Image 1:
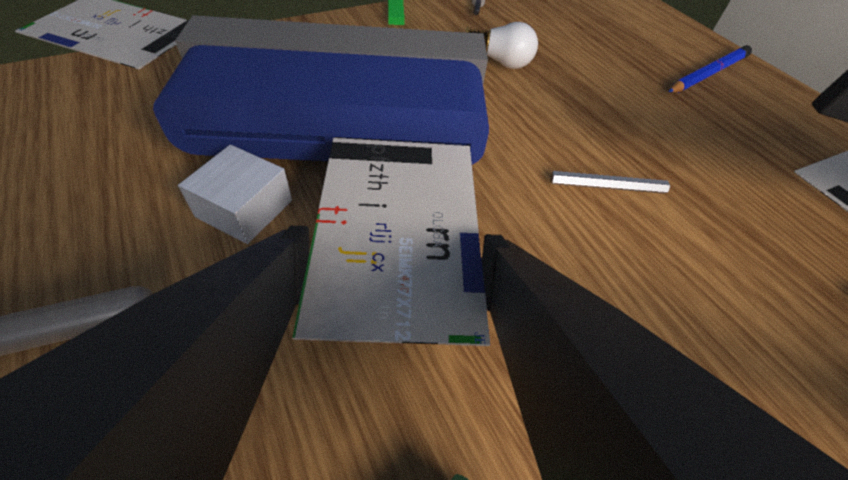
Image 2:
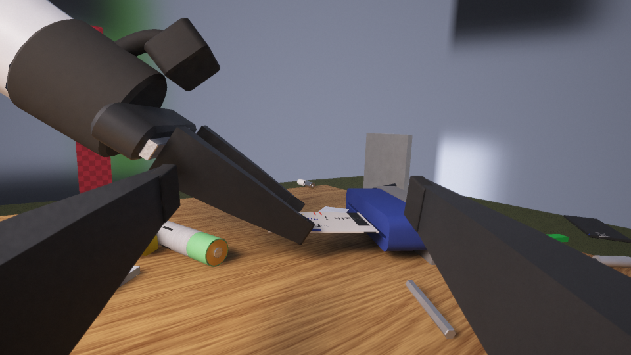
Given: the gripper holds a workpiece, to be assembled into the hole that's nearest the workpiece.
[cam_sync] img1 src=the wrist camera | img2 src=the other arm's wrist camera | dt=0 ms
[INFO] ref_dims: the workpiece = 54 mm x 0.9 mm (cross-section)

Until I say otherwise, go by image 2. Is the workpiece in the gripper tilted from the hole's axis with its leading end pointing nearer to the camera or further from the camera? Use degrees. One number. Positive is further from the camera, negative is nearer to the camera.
0.3

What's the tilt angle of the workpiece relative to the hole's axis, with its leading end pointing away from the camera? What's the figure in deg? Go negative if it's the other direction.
0.3

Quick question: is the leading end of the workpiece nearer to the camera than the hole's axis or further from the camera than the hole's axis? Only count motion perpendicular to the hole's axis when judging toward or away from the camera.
Nearer

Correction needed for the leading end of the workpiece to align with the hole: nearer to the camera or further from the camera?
Further

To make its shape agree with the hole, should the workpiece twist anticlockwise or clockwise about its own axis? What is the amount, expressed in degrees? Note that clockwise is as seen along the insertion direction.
0.7° anticlockwise

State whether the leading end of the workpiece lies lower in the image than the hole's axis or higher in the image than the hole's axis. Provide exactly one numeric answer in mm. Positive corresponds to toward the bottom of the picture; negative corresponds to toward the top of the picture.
-4
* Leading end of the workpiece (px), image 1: (402, 142)
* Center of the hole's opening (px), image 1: (402, 143)
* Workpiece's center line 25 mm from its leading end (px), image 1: (400, 186)
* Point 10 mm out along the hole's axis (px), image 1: (401, 160)
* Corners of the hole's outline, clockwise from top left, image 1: (334, 138), (469, 144), (468, 149), (334, 143)
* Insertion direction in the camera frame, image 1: [0.00, -0.79, 0.61]
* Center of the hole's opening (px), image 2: (373, 227)
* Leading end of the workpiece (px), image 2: (368, 221)
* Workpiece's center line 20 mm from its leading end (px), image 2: (345, 221)
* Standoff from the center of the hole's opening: 5 mm
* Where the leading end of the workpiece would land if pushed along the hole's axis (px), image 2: (373, 221)
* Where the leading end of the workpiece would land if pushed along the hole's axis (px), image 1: (402, 134)

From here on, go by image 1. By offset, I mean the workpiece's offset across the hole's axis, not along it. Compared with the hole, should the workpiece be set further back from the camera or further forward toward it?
Further back

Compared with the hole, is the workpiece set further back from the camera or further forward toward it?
Further forward
